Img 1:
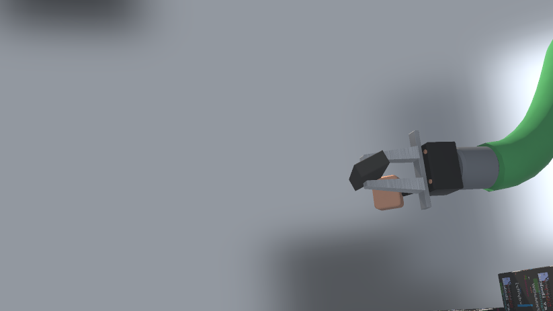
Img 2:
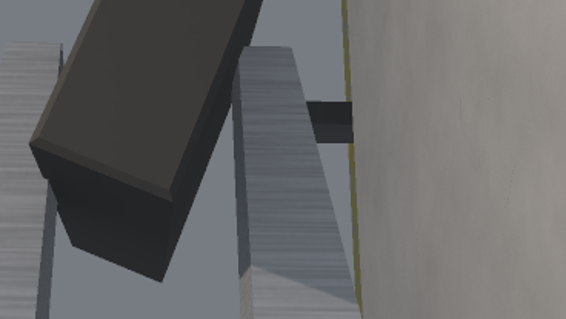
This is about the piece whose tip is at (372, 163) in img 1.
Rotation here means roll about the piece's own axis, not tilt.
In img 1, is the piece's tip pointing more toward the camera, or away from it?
toward

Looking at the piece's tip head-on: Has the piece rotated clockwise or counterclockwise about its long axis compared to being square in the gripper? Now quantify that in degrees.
counterclockwise, 21.3°

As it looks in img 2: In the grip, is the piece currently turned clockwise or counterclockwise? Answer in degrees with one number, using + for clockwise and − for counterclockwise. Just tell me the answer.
21.3
